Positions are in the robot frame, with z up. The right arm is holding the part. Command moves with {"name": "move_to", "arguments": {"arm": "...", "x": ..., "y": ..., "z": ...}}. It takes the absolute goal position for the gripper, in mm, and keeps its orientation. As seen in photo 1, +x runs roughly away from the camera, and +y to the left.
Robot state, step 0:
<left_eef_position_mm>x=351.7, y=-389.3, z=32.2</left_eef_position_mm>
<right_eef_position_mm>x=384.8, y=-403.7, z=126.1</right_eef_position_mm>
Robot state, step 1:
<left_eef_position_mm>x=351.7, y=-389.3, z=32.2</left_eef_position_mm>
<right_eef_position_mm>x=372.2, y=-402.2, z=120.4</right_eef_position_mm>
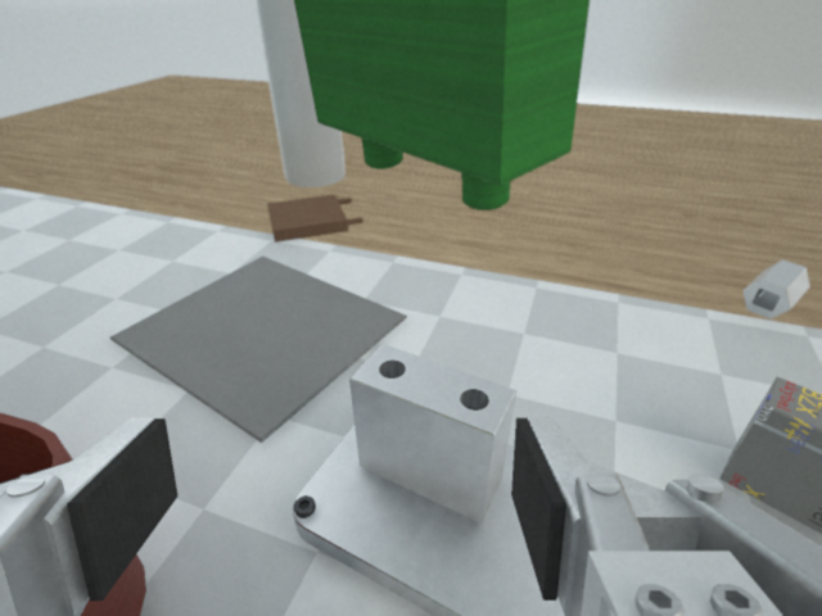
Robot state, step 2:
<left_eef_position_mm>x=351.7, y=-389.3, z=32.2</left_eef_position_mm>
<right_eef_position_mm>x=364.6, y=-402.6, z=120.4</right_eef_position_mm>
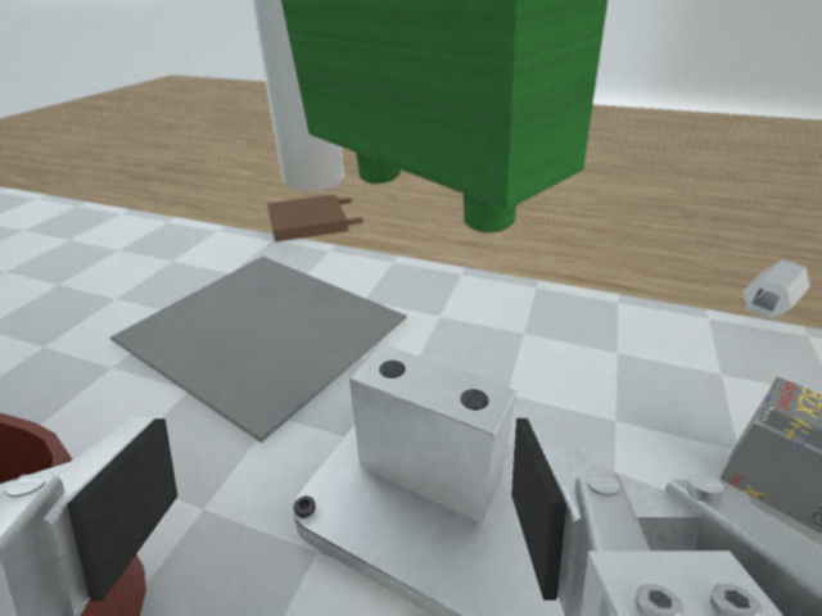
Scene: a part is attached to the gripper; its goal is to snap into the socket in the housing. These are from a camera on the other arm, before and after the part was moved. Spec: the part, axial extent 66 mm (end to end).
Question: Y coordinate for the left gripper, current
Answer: -389.3
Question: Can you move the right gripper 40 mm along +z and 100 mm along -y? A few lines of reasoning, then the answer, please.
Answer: Now at x=364.6, y=-402.6, z=120.4
Move by x=0.0, y=-100.0, z=40.0
x: 364.6 + 0.0 = 364.6
y: -402.6 - 100.0 = -502.6
z: 120.4 + 40.0 = 160.4
Answer: {"name": "move_to", "arguments": {"arm": "right", "x": 364.6, "y": -502.6, "z": 160.4}}
